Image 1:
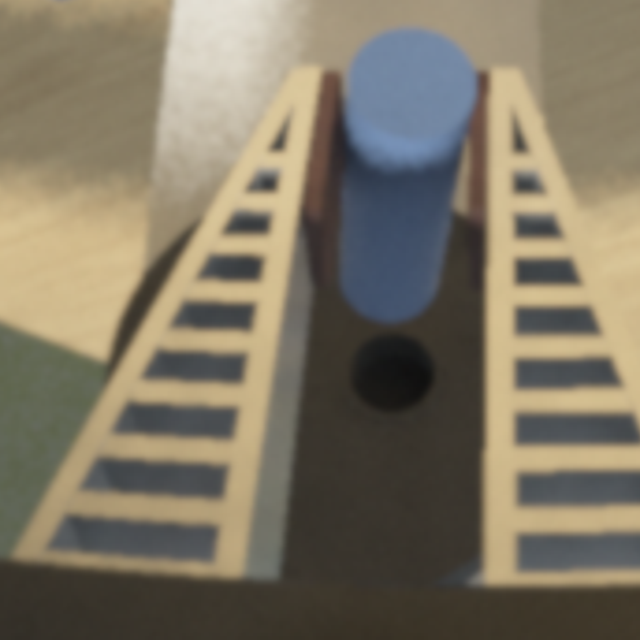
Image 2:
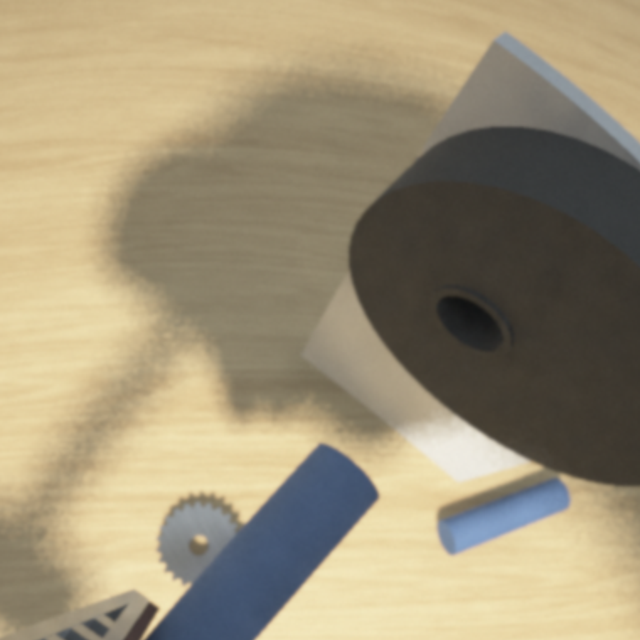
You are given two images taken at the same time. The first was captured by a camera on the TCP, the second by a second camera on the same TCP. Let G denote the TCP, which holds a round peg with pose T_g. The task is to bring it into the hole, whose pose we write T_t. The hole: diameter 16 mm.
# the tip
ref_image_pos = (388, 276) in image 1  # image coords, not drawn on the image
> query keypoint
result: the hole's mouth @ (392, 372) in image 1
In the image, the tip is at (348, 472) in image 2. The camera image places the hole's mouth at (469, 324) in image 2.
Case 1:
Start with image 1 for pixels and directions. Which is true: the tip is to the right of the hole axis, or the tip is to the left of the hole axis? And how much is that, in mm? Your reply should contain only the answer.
1.6 mm right
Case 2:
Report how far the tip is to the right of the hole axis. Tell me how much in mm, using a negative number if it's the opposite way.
1.6
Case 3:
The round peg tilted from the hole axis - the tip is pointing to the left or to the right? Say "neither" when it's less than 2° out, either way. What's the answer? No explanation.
Left
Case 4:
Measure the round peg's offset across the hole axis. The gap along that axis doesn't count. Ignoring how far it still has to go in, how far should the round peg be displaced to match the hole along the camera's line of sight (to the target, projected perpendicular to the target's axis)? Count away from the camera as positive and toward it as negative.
-2.2 mm
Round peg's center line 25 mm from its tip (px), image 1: (396, 209)
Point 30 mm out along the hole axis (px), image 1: (383, 315)
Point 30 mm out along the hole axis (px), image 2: (389, 430)
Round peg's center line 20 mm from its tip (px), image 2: (277, 550)
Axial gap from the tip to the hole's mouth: 41.0 mm
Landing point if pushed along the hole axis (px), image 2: (459, 324)
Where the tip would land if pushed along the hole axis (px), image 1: (399, 360)
